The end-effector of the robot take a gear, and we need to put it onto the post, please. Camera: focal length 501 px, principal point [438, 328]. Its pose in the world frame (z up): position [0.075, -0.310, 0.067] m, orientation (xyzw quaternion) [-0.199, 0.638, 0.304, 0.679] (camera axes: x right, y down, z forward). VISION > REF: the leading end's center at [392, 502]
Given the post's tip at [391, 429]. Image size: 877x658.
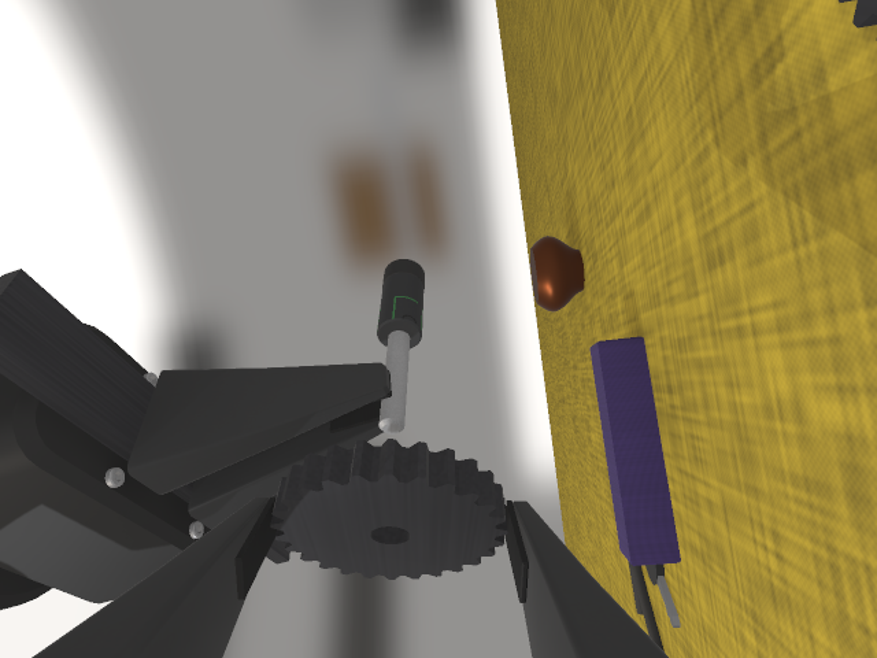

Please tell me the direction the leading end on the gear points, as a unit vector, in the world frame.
[1.00, -0.03, -0.01]
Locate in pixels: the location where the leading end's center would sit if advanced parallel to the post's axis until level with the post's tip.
[398, 431]
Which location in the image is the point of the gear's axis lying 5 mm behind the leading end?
[391, 522]
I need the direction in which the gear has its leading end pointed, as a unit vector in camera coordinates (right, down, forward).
[0.00, -0.69, 0.72]
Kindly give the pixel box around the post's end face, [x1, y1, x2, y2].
[382, 423, 400, 434]
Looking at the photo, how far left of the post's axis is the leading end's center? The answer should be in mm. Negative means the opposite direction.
-2
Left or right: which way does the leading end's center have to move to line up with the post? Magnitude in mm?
2 mm left
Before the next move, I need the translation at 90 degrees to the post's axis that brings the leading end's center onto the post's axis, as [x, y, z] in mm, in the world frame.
[0.0, -1.3, 1.5]
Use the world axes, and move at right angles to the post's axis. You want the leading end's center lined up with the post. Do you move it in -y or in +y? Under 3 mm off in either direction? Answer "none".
none
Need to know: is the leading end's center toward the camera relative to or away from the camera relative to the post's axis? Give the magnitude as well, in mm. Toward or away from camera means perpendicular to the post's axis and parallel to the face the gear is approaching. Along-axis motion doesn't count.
1 mm away
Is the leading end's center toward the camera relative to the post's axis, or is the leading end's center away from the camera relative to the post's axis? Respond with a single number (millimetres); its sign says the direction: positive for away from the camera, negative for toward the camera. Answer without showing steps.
1
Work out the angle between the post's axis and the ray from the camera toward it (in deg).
55
